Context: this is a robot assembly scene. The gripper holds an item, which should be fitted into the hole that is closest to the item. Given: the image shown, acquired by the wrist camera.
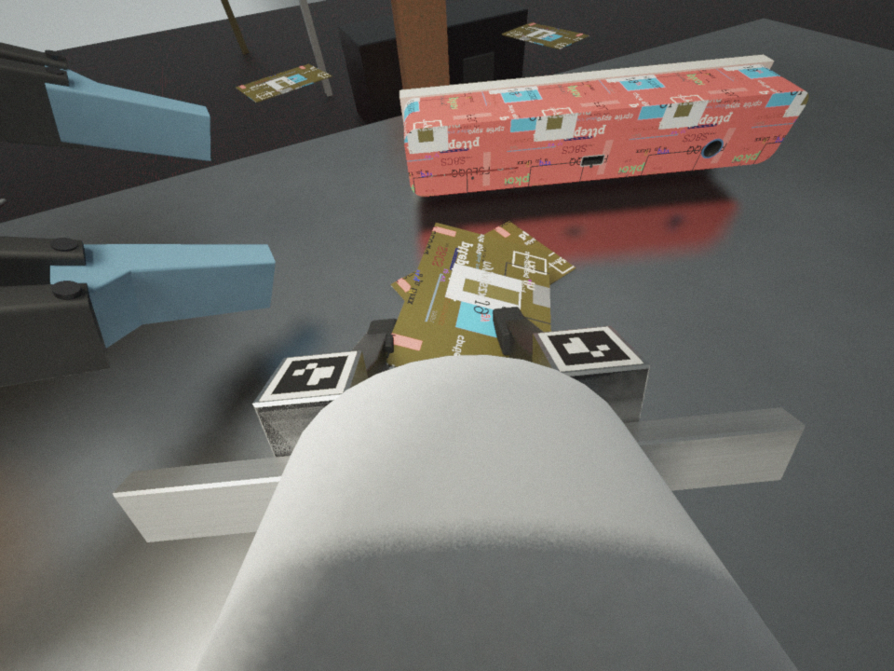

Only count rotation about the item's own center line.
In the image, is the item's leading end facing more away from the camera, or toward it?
Away

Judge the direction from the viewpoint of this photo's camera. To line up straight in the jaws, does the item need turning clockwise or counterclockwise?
Counterclockwise
